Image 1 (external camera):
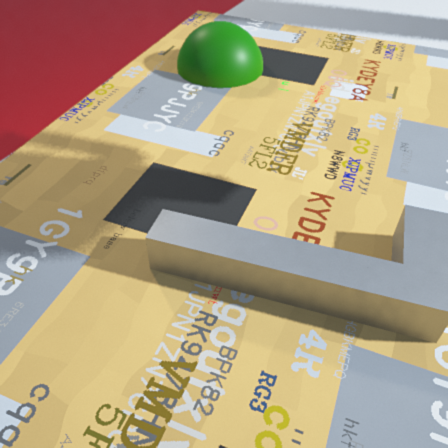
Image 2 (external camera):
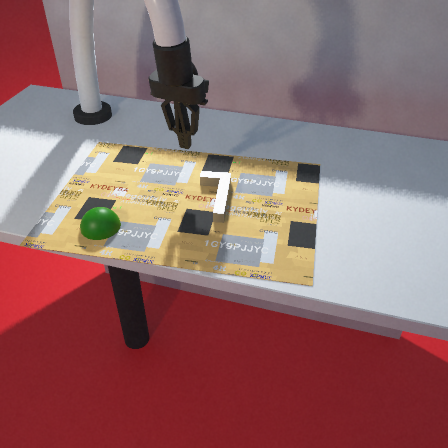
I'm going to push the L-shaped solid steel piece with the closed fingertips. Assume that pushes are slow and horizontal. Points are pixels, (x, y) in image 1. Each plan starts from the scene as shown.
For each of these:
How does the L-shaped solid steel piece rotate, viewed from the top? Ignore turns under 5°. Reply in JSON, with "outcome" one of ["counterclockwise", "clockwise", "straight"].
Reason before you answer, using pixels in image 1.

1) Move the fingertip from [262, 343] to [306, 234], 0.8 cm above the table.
Center of mass: [322, 267]
Looking along the push, its line passes 1.2 cm left of the center of mass.
Pushing on the left turns it clockwise.
Answer: {"outcome": "clockwise"}

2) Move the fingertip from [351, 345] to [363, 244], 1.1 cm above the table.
Center of mass: [322, 267]
Looking along the push, its line passes 1.6 cm right of the center of mass.
Pushing on the right turns it counterclockwise.
Answer: {"outcome": "counterclockwise"}
